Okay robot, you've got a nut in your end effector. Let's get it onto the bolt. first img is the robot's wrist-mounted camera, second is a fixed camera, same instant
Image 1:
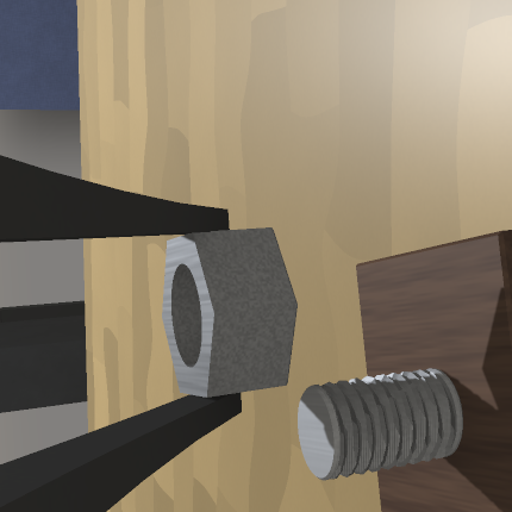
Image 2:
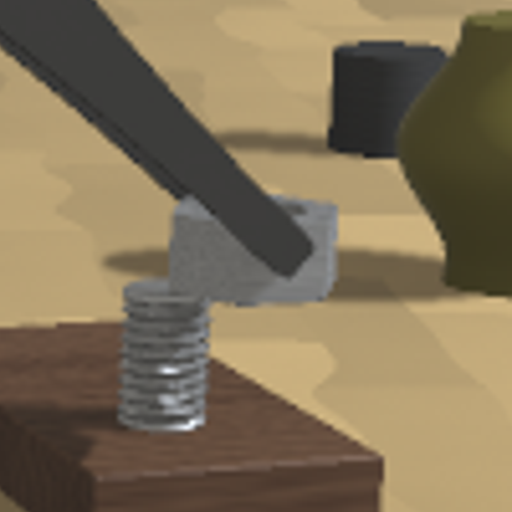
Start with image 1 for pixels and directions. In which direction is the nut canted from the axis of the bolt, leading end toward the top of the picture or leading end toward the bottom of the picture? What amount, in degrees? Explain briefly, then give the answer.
Leading end at [264, 307]
10 mm back along its center line: [187, 315]
If it were straight, that would be at [187, 314]
The difference has a component of 0.9 px toward the bottom of the picture
At about 8.23 px/mm, that's 0.9 / 8.23 = 0.1 mm
Its back end leans asin(0.1 / 10) = 1° that way, so its leading end points toward the top of the picture
Final answer: 1° up
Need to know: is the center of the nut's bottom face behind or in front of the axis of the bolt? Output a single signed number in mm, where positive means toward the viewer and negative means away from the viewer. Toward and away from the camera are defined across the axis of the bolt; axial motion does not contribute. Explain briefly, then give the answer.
Image 1: leading end at [264, 307], bolt at [315, 433]
Image 2: leading end at [251, 288], bolt at [167, 288]
Let g be the gap along the axis, d the offset away from image 1's camera, and s the offset downward in image 1
s ≈ -16.2 mm
In image 1 it looks 4.0 mm out along the axis: 0.92 g + 0.39 d + 0.03 s = 4.0
In image 2 it looks 10.4 mm across the axis (right is positive): 0.9 d - 0.45 s = 10.4
Solving: g = 3.4 mm, d = 3.5 mm
Final answer: -3.5
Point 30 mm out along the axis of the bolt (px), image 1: [59, 476]
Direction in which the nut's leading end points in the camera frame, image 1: [0.87, -0.06, 0.49]
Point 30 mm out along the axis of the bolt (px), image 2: [178, 60]
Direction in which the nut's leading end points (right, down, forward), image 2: [0.01, 0.96, 0.27]
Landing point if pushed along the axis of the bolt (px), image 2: [249, 314]
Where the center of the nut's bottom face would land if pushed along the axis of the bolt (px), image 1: [289, 304]
